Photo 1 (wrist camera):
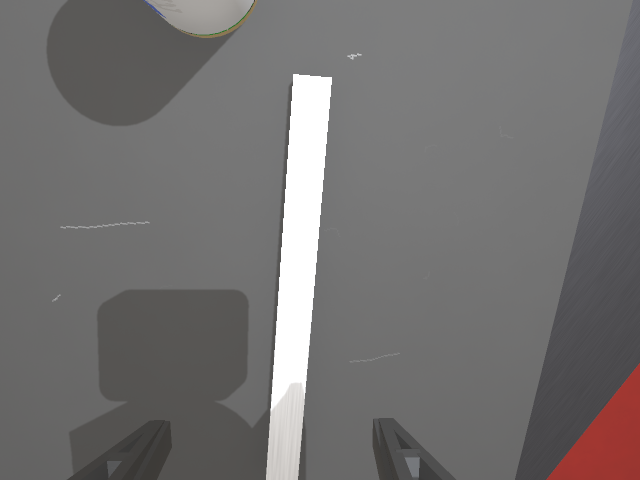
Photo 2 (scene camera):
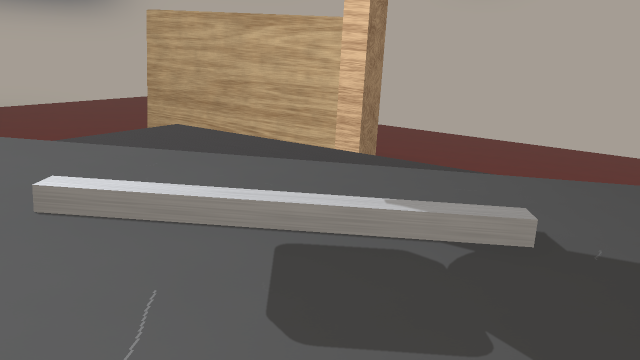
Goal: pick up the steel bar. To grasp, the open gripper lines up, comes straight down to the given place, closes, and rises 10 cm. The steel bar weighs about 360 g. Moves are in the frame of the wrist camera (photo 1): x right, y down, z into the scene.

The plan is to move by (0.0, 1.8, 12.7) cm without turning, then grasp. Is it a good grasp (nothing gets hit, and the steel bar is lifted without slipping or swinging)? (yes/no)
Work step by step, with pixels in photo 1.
Open fingertips: (249, 364) and (344, 363)
Their height above the table: 0.5 cm
Way in: clear.
The fingers overlap it by 0.8 cm from their tips.
Width at the pads: 1.7 cm
Once gripped, the pads press on it head-on.
Weight: about 360 g
Center of mass: (295, 297), 3.8 cm horizontally from the middle of where it's gripped
The pads can hold that.
Answer: yes

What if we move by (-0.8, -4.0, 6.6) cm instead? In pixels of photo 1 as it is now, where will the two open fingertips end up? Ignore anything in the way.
(205, 263) and (332, 263)

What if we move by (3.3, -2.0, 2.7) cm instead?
(305, 333) and (466, 332)
